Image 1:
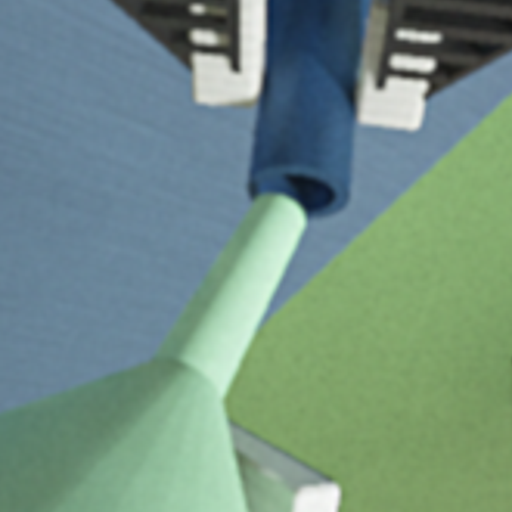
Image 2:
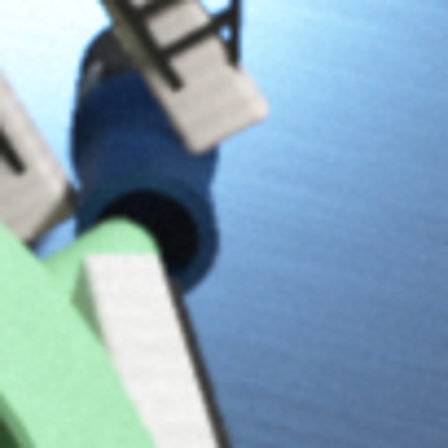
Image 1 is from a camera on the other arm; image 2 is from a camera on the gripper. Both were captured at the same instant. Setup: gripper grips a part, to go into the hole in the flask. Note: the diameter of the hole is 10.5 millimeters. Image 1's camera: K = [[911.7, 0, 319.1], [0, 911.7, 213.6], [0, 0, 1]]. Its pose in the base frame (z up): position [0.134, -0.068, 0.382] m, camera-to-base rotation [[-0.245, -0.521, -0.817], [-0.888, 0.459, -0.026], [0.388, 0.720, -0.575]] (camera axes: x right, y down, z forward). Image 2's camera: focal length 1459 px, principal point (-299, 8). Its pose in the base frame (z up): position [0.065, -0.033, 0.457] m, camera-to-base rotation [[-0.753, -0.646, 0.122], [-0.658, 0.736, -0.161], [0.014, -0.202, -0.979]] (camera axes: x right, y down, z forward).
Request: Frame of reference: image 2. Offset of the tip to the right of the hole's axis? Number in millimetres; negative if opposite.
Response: -2.3
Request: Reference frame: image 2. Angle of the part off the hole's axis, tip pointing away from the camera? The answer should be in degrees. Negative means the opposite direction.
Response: 2
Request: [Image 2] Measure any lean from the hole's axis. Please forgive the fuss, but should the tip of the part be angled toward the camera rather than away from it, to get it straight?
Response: Yes
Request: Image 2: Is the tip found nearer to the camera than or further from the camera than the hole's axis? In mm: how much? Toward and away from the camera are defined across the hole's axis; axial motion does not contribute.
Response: 0.8 mm further
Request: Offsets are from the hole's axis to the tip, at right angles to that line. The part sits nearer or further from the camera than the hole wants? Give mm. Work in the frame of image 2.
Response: Further, 0.8 mm.
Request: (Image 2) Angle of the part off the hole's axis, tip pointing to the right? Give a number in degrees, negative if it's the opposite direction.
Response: 21
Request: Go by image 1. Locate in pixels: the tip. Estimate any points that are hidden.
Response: (278, 214)
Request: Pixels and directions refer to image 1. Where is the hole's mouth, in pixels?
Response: (298, 193)
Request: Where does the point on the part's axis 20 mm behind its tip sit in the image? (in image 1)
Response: (215, 326)
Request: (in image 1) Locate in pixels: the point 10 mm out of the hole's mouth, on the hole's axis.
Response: (291, 258)
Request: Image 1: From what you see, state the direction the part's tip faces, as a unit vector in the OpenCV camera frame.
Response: [0.35, -0.67, 0.65]
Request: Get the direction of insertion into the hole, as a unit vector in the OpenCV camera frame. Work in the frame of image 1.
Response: [0.07, -0.87, 0.49]
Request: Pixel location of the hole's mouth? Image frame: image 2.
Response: (145, 238)
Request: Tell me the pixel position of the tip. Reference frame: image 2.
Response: (122, 257)
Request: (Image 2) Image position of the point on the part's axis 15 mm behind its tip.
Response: (59, 302)
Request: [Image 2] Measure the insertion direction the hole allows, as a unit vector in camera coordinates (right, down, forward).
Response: [0.28, -0.19, 0.94]
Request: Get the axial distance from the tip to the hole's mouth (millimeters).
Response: 3.8
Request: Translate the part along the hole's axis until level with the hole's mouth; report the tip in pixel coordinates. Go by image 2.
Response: (122, 244)
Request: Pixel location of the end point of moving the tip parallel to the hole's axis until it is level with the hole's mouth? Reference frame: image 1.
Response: (281, 190)
